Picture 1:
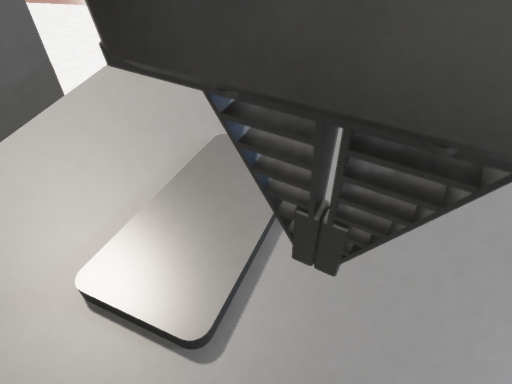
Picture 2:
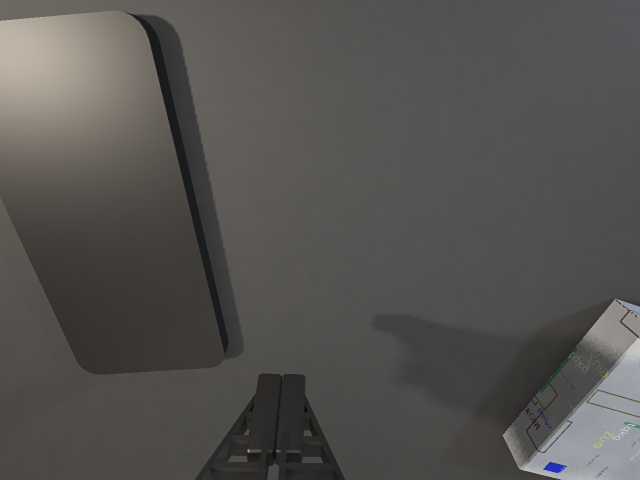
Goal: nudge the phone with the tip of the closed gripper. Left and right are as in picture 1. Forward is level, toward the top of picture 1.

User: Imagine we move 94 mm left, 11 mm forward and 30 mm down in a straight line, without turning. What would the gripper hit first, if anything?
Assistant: Nothing
